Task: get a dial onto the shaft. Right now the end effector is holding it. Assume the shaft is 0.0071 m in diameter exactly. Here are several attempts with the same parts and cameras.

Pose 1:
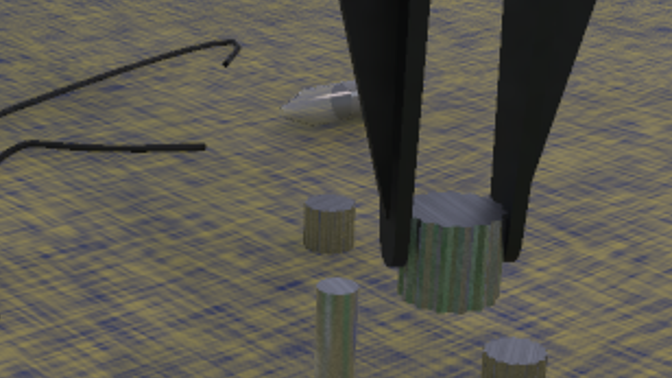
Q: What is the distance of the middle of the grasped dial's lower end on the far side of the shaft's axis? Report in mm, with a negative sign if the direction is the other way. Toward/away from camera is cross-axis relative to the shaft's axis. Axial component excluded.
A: -8.0

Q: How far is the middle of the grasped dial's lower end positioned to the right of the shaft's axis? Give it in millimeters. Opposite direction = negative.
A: +18.2

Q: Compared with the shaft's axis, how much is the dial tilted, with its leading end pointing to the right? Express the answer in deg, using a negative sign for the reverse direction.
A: 0
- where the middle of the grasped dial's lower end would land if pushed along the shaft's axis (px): [446, 311]
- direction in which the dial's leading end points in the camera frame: [-0.02, 0.87, 0.50]

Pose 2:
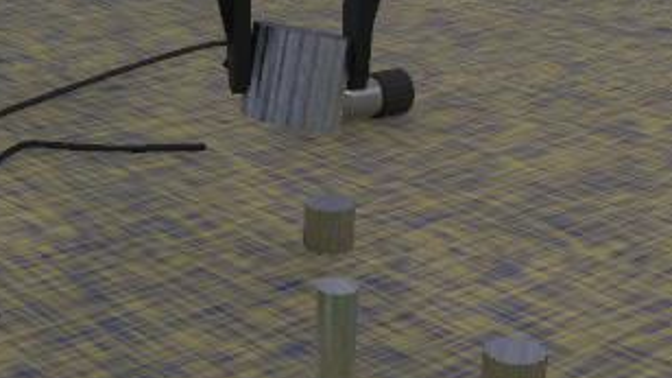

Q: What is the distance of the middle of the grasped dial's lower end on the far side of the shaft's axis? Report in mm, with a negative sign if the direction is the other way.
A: +5.2

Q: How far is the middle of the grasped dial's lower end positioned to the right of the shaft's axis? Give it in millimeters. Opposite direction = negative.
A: -8.7

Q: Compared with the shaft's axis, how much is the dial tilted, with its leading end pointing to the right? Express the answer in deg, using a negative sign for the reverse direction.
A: -9
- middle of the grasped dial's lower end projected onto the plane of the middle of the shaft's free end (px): [286, 272]
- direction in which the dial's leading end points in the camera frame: [-0.17, 0.93, 0.34]

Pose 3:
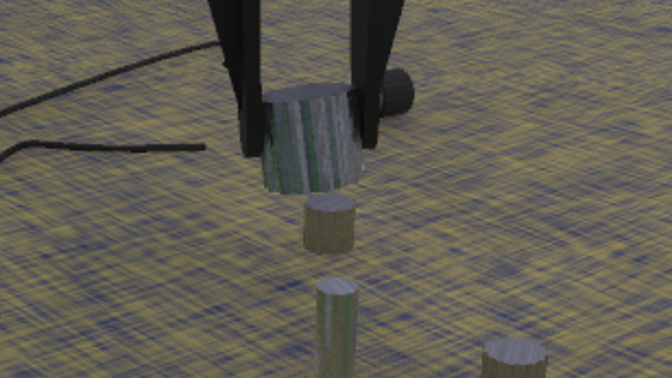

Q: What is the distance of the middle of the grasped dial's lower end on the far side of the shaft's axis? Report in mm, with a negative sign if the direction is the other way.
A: +0.2

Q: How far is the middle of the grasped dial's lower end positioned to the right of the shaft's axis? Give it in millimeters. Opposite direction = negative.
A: -4.3

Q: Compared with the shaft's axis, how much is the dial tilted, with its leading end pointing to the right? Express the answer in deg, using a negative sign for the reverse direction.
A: +8
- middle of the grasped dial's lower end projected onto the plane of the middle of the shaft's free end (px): [312, 284]
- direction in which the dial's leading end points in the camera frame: [0.12, 0.91, 0.39]
